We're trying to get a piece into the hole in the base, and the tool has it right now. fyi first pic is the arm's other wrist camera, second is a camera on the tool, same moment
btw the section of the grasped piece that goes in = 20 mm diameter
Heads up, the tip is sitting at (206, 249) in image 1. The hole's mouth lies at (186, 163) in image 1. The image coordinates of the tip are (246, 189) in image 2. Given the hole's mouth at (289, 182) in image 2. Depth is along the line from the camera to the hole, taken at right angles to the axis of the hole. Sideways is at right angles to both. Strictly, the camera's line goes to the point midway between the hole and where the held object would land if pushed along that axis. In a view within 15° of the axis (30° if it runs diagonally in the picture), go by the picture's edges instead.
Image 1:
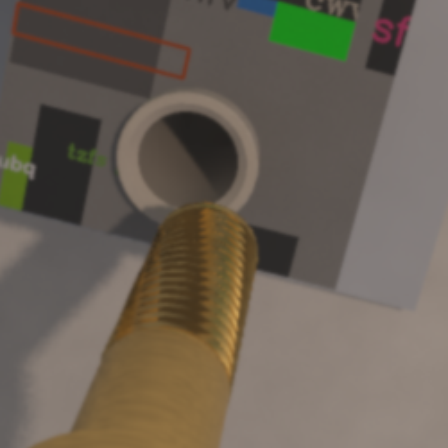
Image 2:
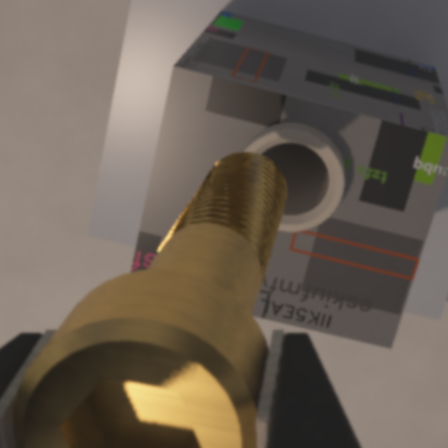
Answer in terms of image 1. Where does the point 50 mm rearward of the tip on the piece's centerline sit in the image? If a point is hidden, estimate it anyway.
(165, 380)
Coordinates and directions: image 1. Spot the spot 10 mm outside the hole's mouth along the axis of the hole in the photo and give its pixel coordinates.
(179, 174)
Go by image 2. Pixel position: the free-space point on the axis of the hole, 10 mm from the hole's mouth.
(286, 195)
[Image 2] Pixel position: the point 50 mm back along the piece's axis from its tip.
(210, 269)
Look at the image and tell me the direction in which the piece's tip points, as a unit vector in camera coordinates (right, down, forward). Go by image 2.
[0.01, -0.25, 0.97]
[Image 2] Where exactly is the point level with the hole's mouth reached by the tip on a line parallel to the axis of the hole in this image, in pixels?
(260, 149)
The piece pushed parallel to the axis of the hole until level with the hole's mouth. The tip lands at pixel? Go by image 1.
(225, 205)
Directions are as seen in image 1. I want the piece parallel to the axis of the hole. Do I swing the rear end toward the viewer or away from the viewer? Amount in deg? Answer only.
Toward, 4°
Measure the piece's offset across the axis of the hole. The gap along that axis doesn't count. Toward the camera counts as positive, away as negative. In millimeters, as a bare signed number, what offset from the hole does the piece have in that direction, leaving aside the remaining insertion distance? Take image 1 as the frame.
-4.6
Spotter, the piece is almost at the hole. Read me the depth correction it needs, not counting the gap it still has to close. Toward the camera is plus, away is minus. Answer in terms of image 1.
+4.6 mm
